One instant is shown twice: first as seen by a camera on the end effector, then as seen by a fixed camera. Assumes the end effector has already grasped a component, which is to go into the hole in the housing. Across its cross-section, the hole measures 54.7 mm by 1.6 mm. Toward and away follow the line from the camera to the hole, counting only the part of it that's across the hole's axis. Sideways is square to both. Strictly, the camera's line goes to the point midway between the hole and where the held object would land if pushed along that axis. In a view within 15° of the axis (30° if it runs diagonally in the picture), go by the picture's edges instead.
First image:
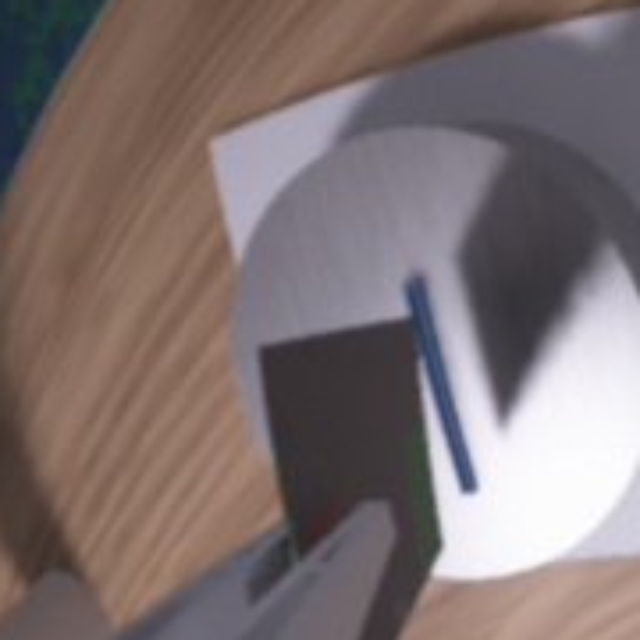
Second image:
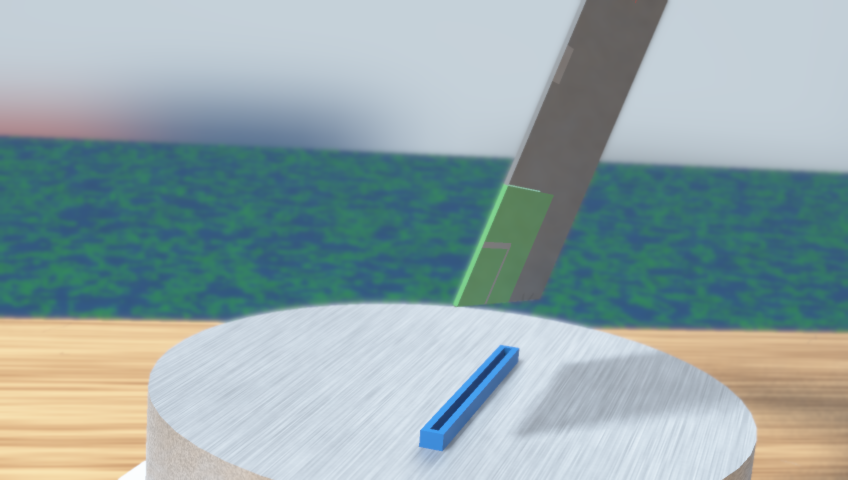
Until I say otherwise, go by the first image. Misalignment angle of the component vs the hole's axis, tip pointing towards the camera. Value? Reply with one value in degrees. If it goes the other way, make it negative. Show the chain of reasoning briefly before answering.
If it were straight, the component would be seen about 35° from end-on
It's seen about 16° from end-on
Its tail end leans 35 - 16 = 19° nearer to the camera, so its tip points further from the camera
Answer: -19

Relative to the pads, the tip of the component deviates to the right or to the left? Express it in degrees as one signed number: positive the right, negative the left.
-15

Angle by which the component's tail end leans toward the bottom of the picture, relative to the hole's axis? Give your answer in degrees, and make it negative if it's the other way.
-1

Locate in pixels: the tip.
(426, 434)

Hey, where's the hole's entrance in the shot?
(437, 393)

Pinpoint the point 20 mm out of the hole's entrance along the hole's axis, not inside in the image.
(403, 424)

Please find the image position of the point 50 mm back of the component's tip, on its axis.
(368, 489)

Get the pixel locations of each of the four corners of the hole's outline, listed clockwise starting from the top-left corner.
(408, 291), (413, 289), (468, 488), (463, 489)

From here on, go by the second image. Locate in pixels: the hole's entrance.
(474, 384)

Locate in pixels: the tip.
(500, 302)

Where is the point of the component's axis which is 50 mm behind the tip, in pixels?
(603, 59)

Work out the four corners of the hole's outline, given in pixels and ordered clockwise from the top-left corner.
(503, 348), (511, 349), (439, 429), (431, 427)

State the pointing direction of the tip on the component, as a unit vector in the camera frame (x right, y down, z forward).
[-0.38, 0.92, 0.12]

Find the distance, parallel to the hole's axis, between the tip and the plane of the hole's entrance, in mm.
18.6 mm

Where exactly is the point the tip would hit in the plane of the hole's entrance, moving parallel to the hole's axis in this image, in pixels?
(491, 394)

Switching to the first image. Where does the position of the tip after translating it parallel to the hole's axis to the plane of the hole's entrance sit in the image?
(457, 404)
